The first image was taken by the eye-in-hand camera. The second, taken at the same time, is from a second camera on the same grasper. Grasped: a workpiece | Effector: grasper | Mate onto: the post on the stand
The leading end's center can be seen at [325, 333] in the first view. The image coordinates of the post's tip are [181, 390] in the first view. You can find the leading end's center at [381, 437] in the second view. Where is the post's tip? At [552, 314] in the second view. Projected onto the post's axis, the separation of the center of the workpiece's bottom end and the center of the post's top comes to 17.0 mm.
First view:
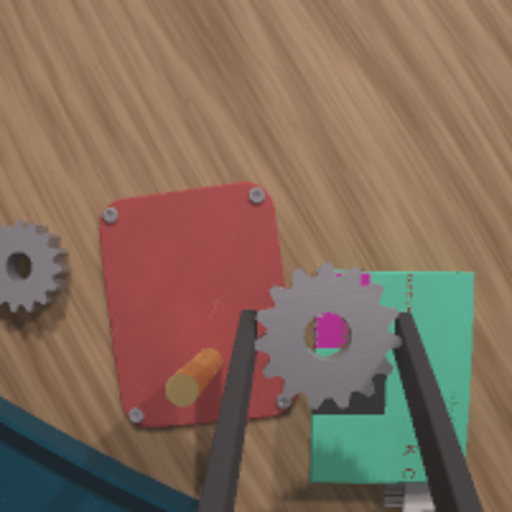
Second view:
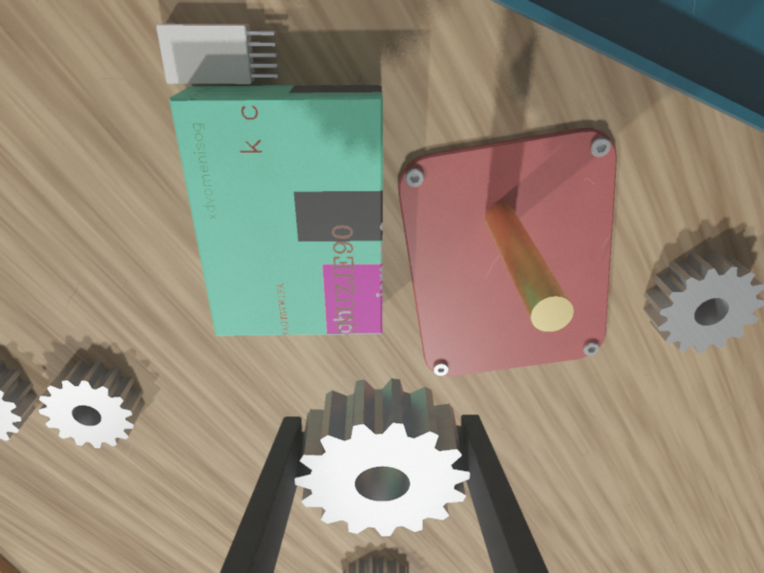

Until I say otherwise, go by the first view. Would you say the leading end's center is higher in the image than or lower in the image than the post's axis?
Higher
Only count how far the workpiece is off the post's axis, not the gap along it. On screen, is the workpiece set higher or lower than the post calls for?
higher
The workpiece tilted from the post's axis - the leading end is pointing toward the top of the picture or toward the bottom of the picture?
Down
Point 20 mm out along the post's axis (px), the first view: [166, 405]
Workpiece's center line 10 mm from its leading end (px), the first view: [327, 336]
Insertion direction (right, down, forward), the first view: [0.04, 0.12, 0.99]
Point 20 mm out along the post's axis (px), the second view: [584, 374]
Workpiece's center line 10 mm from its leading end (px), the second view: [382, 478]
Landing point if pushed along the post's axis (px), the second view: [380, 382]
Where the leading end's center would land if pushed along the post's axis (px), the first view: [323, 326]
